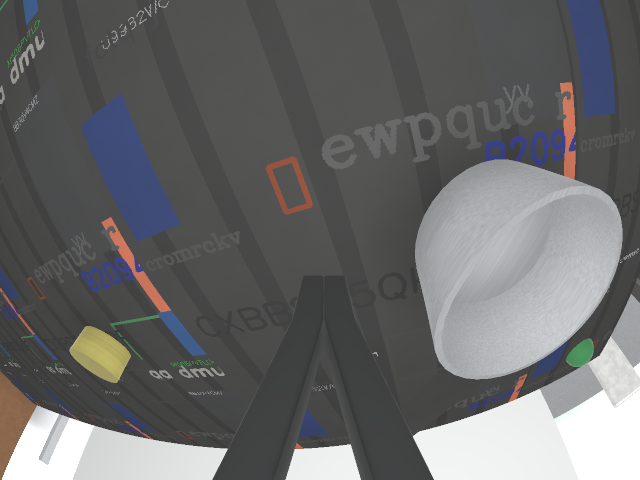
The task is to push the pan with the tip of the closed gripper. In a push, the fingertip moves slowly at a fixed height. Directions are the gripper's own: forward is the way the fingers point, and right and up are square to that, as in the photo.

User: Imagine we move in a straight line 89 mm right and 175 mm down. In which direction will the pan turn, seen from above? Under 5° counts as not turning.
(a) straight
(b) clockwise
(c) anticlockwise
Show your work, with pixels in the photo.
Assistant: The push goes from [323, 291] to [423, 435].
In the photo, it goes mostly down.
The center of mass is at [500, 276]. Projected to the push's height, it's at [522, 306].
The push's line passes left of the center of mass.
Pushing down, left of the center of mass, turns it counterclockwise.
Answer: c
